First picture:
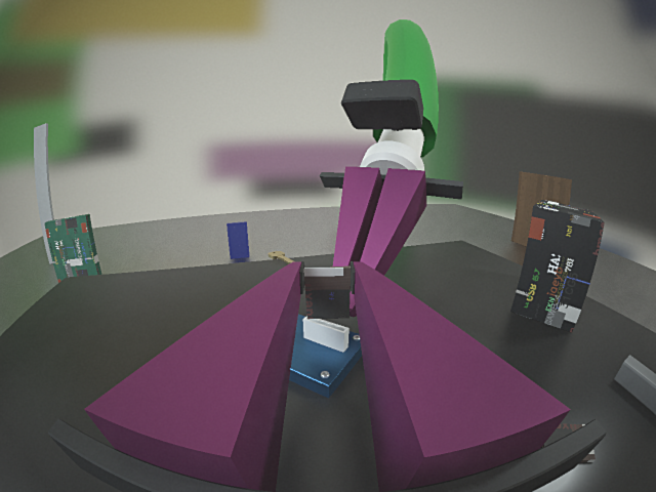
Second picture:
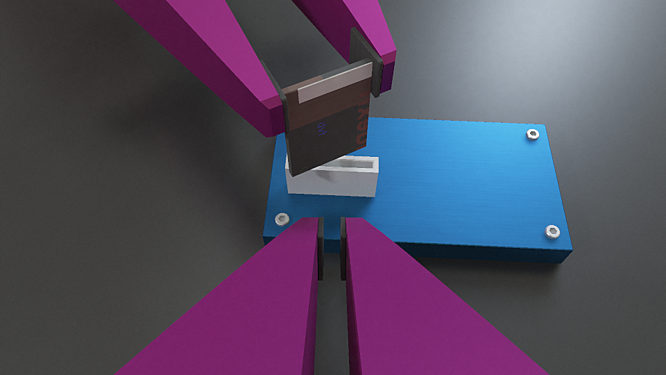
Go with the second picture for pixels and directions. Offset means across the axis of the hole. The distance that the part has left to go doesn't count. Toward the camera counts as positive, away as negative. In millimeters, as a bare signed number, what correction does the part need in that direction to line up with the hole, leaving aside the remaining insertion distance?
-1.4
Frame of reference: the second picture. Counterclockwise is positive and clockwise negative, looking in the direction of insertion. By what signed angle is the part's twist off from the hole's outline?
+31°
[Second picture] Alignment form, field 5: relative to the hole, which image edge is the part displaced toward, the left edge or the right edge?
Left edge
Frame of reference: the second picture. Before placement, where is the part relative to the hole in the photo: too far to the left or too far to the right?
It's too far to the left.
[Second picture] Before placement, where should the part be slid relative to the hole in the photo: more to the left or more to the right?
It should be slid more to the right.
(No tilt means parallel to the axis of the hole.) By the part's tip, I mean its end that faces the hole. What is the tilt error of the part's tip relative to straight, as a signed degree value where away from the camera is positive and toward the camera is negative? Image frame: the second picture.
-3°
